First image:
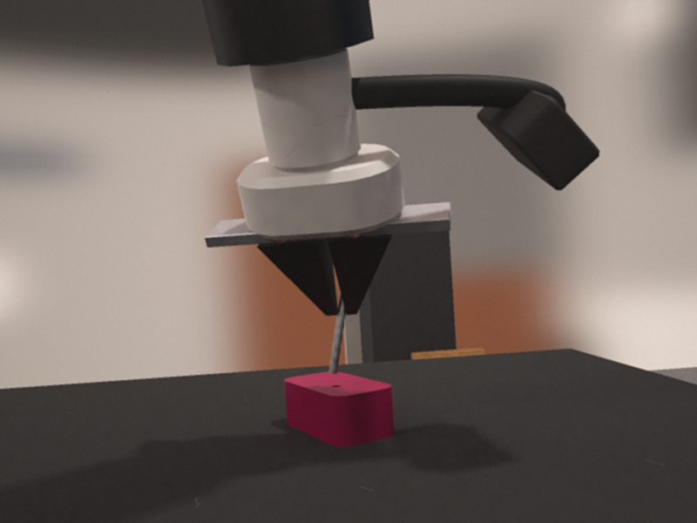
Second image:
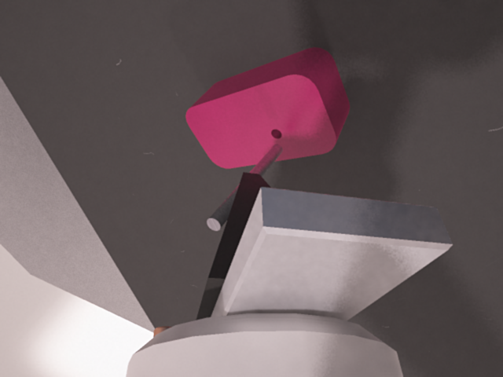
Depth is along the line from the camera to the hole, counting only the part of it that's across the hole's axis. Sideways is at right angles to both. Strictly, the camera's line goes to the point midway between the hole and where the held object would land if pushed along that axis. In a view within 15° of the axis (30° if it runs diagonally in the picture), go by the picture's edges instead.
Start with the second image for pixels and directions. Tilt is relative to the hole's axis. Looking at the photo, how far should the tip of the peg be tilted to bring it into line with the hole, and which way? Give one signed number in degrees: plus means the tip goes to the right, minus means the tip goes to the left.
-5°
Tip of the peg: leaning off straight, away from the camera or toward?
Away
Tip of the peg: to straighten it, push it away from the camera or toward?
Toward
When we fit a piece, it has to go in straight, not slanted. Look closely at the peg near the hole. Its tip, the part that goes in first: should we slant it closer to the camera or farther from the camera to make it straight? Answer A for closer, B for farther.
A
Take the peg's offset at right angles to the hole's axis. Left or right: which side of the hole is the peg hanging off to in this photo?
right
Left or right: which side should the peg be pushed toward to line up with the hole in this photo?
left
